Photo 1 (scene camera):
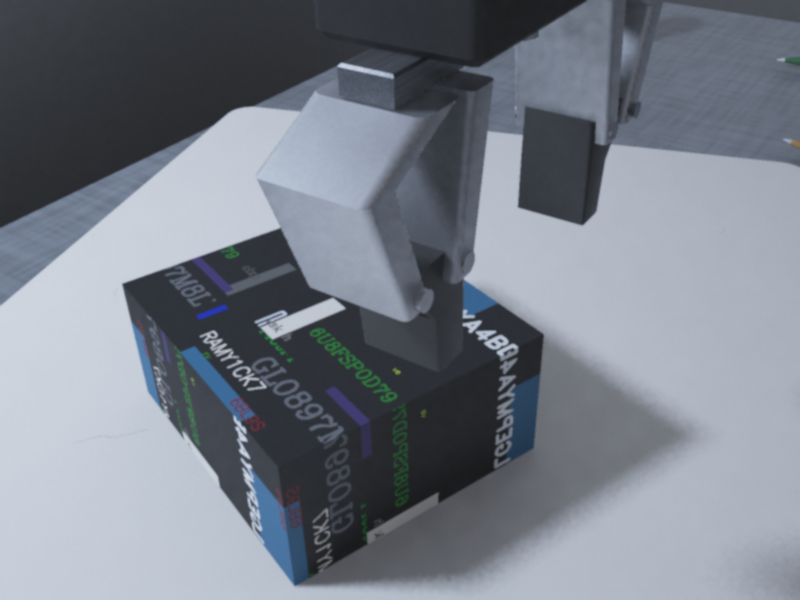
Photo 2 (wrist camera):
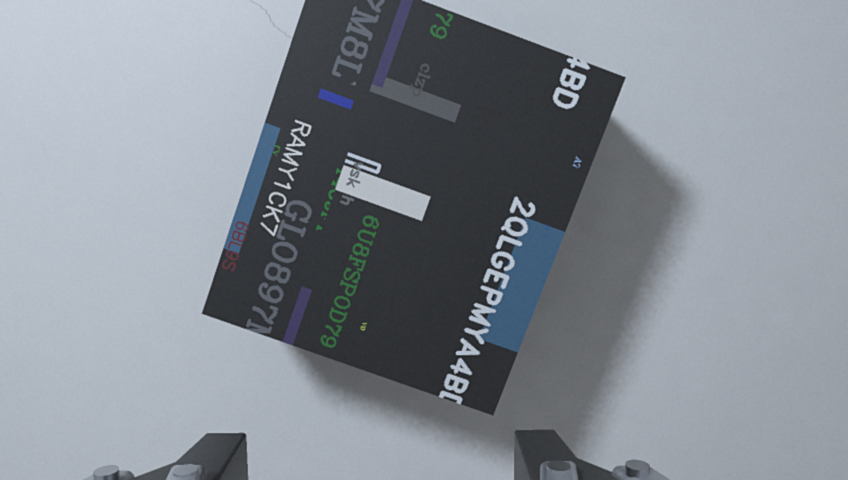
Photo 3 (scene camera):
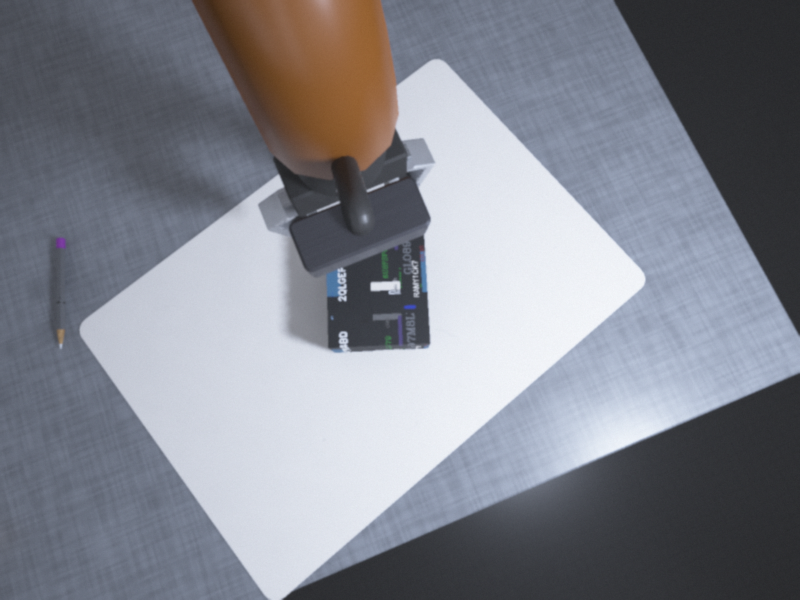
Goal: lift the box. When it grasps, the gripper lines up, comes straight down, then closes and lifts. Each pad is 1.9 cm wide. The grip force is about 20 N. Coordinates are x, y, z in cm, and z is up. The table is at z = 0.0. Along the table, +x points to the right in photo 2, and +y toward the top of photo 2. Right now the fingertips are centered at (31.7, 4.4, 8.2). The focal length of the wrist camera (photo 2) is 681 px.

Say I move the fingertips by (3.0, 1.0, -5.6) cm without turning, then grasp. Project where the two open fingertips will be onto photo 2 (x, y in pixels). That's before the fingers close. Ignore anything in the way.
(391, 356) and (588, 354)

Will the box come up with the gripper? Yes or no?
No
